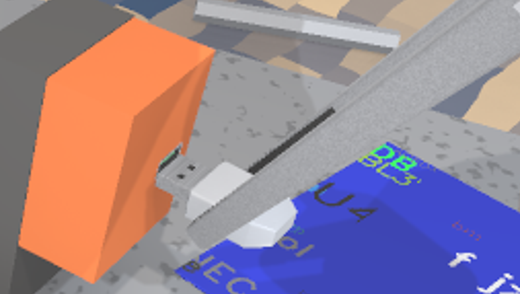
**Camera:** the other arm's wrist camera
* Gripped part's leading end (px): [167, 169]
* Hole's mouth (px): [168, 161]
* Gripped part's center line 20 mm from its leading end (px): [228, 200]
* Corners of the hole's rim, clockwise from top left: [160, 163], [180, 145], [176, 159], [156, 177]
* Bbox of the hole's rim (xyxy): [156, 145, 180, 177]
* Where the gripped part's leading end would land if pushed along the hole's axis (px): [162, 167]
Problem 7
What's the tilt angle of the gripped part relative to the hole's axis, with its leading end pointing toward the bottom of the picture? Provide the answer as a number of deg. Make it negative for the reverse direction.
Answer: -2.2
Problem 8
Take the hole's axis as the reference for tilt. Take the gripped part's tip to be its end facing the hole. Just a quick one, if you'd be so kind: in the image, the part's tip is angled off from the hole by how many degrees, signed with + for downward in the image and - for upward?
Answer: -2.2°
